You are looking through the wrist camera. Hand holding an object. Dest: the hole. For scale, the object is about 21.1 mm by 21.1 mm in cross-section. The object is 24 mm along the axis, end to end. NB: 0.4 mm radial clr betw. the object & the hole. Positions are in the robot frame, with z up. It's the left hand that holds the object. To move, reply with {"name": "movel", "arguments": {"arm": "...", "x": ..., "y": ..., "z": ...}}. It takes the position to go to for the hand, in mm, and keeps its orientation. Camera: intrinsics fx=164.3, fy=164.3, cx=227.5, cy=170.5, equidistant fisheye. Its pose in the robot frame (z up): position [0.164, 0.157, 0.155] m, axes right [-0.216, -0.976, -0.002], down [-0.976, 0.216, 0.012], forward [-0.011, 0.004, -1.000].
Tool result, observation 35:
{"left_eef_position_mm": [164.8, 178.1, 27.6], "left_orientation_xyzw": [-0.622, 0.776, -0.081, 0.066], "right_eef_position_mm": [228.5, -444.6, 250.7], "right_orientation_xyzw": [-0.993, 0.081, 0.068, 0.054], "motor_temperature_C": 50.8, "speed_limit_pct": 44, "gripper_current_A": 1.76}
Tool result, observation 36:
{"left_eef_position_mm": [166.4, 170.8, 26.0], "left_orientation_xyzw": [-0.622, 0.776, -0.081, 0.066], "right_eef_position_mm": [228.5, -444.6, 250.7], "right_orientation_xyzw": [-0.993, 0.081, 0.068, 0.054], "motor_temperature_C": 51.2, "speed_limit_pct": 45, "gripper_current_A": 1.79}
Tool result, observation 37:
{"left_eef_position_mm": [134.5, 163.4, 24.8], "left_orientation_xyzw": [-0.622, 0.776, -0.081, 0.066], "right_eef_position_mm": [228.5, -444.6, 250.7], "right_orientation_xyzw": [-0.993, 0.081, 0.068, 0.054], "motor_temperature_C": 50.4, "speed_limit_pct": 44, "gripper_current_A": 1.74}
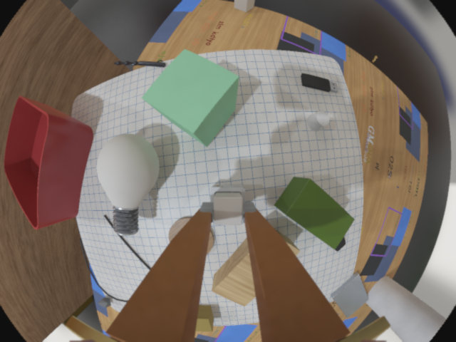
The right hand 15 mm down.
{"name": "movel", "arguments": {"arm": "right", "x": 228.5, "y": -444.6, "z": 235.7}}
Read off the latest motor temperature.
50.4 C
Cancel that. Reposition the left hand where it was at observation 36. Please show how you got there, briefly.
Now at [134.5, 163.4, 24.8]
Move by [31.9, 7.4, 1.2]
x: 134.5 + 31.9 = 166.4
y: 163.4 + 7.4 = 170.8
z: 24.8 + 1.2 = 26.0
Answer: {"name": "movel", "arguments": {"arm": "left", "x": 166.4, "y": 170.8, "z": 26.0}}
